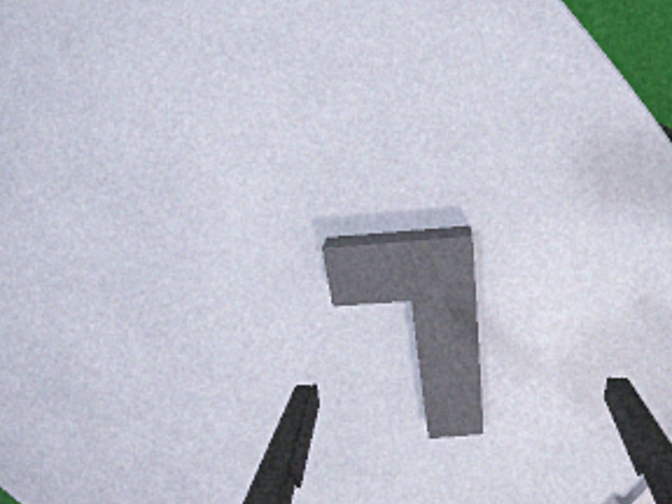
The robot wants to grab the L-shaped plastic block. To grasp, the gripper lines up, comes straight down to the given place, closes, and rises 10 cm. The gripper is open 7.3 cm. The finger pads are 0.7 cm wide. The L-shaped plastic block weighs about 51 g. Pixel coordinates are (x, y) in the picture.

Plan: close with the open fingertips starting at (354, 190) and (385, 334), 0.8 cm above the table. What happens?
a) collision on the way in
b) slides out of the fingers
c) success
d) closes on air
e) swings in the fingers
c
